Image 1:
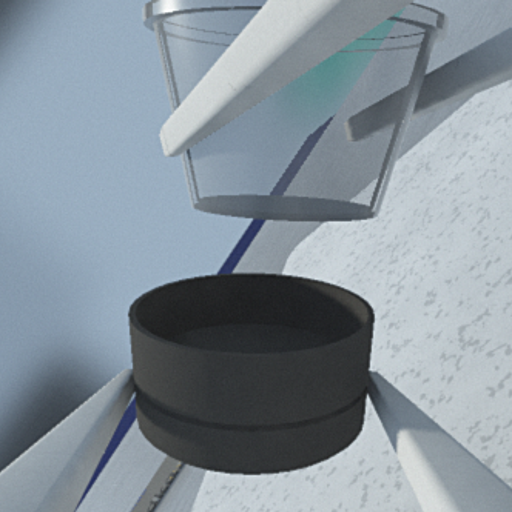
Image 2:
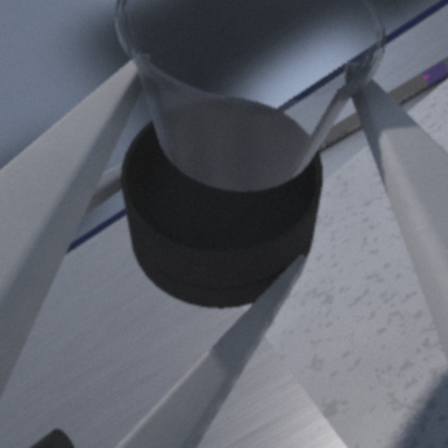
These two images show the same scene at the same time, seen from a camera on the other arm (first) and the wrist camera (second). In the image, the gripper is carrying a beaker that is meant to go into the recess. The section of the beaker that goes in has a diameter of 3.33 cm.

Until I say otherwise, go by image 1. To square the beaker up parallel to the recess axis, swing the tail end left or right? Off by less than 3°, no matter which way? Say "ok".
ok

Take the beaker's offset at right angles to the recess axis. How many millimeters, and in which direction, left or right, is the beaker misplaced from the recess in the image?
6 mm, right

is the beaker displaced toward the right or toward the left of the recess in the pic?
toward the right

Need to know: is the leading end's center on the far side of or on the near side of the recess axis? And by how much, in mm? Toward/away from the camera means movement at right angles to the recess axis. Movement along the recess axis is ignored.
2 mm to the near side

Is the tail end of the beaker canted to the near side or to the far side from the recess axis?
far side

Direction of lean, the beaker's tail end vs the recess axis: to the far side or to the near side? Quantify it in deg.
5.1° to the far side
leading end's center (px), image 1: (284, 209)
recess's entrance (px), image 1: (251, 307)
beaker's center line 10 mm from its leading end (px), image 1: (287, 149)
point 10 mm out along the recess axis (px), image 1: (252, 257)
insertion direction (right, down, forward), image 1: [-0.01, 0.89, 0.46]
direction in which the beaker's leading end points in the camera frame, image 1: [-0.04, 0.93, 0.38]
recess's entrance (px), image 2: (223, 168)
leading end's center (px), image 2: (238, 129)
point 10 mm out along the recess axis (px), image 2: (223, 140)
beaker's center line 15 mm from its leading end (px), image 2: (245, 75)
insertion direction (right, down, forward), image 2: [-0.06, 0.71, 0.70]
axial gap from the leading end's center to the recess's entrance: 19 mm
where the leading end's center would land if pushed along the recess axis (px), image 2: (236, 185)
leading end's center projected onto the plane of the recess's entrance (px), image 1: (281, 311)

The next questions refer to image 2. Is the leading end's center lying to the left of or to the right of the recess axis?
right

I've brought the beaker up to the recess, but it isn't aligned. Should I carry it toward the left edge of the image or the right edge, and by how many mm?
The left edge, 3 mm
